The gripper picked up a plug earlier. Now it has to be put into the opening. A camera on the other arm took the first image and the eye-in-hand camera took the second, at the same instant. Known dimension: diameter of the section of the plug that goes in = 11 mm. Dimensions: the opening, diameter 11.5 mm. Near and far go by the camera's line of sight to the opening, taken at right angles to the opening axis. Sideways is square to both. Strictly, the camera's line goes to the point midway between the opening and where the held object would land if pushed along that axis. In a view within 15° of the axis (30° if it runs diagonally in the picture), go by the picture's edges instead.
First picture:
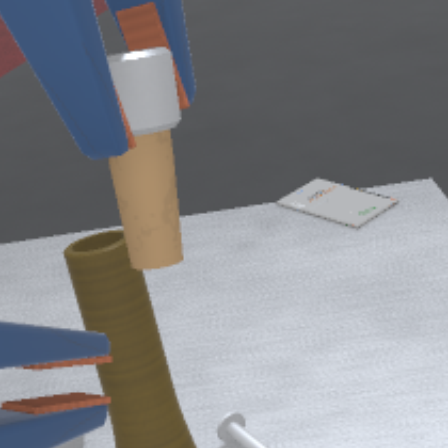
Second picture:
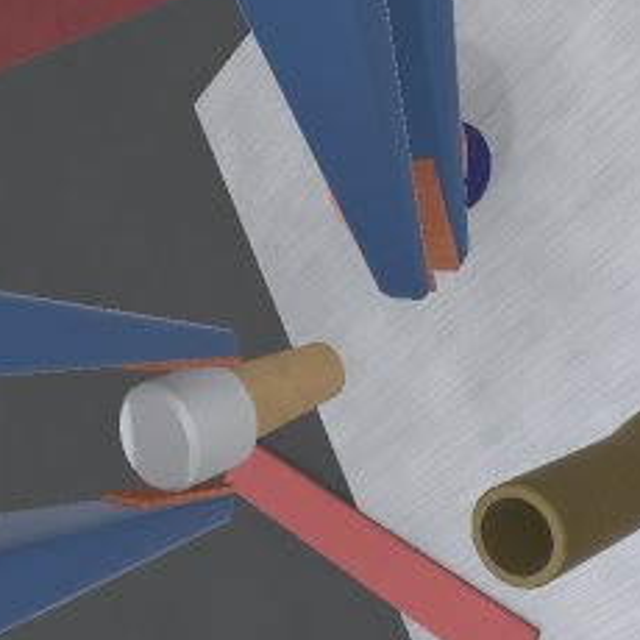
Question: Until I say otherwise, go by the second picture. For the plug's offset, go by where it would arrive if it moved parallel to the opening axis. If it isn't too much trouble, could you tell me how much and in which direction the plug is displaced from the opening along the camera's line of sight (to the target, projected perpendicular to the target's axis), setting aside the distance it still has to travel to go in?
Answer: 20.1 mm away from the camera

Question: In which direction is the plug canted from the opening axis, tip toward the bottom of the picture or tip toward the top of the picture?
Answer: Up

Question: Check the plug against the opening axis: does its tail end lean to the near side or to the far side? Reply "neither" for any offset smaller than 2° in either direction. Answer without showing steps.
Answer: Far side

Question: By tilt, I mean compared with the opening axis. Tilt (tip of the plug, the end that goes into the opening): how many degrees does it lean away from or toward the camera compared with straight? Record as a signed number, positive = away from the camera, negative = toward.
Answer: -4.6°

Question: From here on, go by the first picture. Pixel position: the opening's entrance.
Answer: [97, 241]

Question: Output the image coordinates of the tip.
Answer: [157, 262]

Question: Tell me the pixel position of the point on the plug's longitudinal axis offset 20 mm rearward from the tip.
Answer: [139, 149]

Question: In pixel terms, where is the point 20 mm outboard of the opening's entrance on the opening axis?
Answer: [72, 150]

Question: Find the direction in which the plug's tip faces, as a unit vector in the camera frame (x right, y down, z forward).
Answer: [0.16, 0.97, 0.17]

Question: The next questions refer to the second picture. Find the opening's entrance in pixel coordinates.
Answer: [516, 536]

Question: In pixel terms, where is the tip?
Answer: [322, 370]

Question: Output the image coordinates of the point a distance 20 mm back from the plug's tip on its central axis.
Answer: [235, 406]

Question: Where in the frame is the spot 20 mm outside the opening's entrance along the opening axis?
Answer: [441, 574]

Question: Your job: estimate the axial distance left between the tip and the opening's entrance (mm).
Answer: 3.2

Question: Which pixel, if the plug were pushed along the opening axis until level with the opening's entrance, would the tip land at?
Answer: [334, 367]

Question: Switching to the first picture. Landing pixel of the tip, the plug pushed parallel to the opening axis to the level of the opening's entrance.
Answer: [161, 279]

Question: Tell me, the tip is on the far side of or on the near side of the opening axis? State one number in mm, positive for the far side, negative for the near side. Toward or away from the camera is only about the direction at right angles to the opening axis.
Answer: -36.7

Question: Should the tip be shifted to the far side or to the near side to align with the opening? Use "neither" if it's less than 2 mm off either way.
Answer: Far side

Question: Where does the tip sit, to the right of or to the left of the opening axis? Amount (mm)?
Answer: 9.9 mm right
